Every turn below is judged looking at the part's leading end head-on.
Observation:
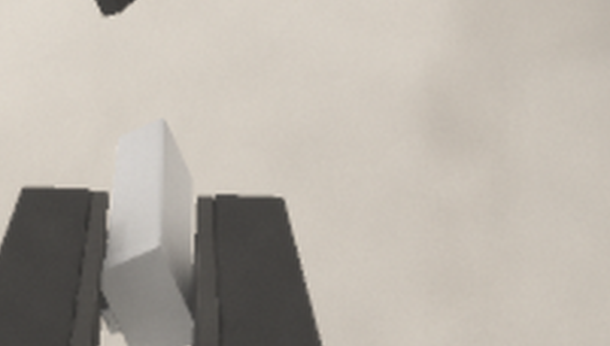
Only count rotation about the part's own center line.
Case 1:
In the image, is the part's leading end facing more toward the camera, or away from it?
Away

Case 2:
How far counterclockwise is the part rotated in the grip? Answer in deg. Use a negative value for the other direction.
-27

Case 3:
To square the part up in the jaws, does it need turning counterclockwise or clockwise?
Counterclockwise
